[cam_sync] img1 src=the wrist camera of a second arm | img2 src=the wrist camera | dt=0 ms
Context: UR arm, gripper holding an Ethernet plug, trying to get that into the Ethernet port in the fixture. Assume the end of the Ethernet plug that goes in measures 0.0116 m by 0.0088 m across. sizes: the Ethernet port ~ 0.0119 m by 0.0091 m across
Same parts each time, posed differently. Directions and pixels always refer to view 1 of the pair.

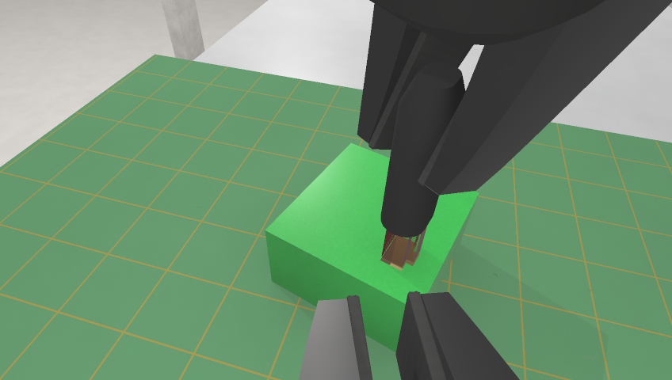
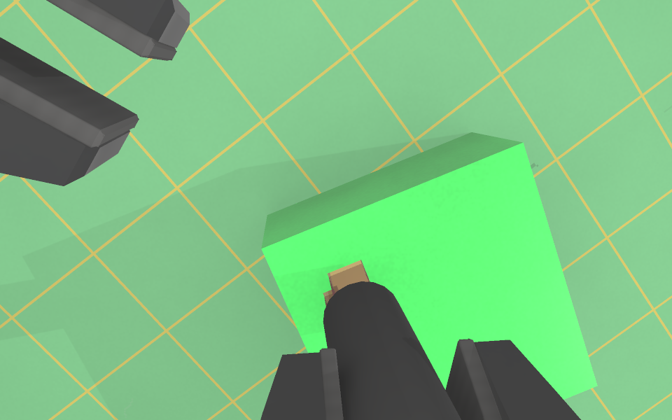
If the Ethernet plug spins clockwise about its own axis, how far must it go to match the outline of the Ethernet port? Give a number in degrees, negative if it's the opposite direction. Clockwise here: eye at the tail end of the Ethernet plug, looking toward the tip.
0
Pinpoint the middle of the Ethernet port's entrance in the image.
(399, 251)
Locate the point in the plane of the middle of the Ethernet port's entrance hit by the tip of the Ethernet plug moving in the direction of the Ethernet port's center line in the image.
(399, 252)

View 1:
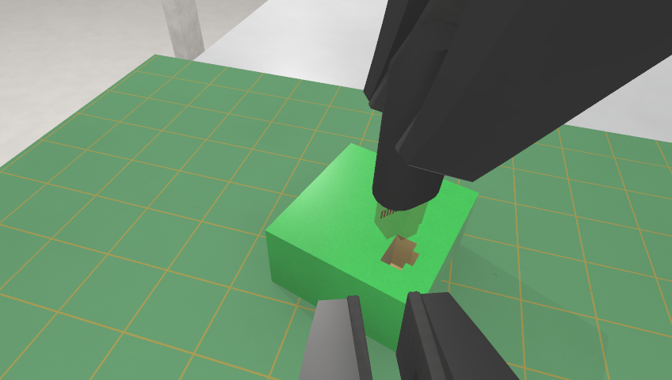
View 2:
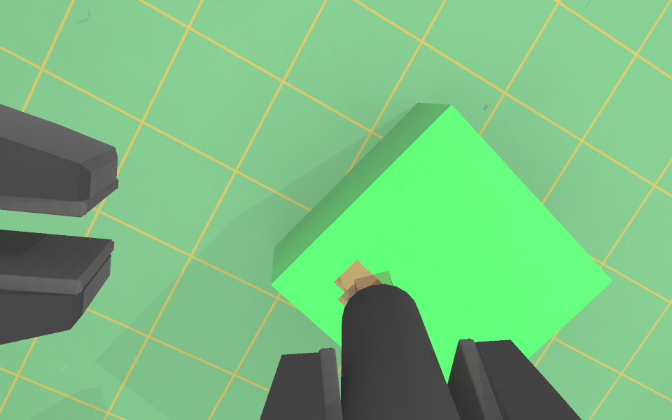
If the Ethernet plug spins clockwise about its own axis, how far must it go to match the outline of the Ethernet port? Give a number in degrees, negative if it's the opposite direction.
-30
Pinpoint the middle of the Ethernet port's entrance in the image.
(399, 251)
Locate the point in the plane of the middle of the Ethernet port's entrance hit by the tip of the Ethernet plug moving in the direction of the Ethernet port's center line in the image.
(391, 250)

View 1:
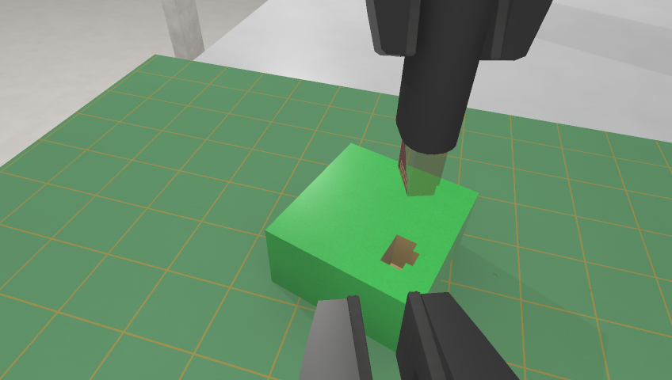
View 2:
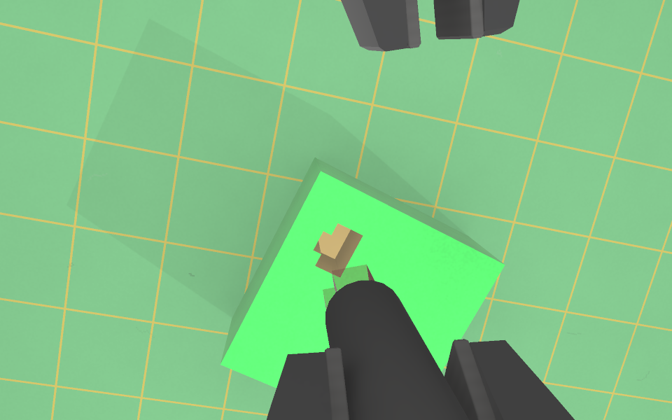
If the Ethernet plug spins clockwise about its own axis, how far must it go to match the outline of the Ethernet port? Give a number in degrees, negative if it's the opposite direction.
37
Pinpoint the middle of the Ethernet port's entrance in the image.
(399, 251)
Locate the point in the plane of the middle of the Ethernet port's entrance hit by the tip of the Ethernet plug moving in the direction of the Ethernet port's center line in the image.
(399, 251)

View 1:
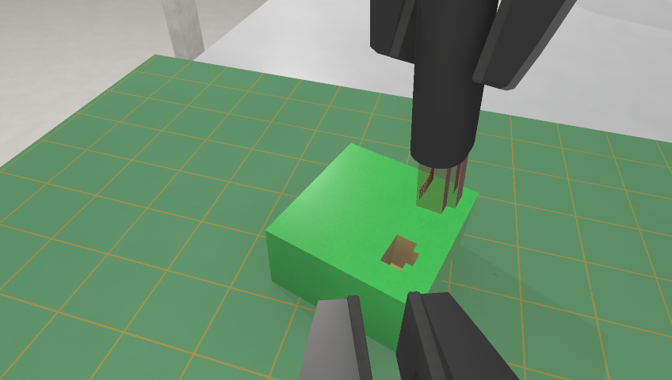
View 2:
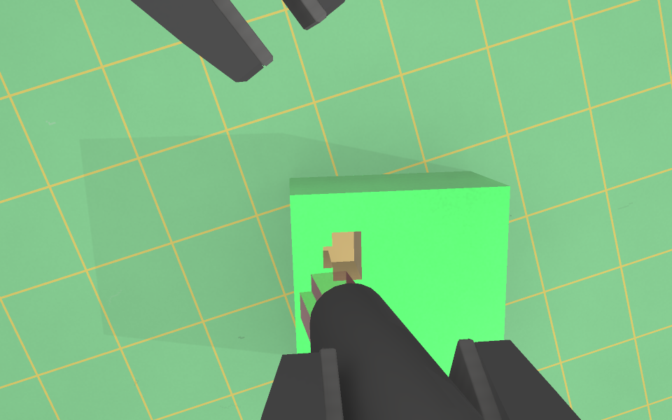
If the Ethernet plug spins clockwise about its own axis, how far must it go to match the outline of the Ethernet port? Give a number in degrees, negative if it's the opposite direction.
0
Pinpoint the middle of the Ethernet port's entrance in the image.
(399, 251)
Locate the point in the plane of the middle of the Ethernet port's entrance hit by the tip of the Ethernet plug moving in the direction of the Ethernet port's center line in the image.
(419, 259)
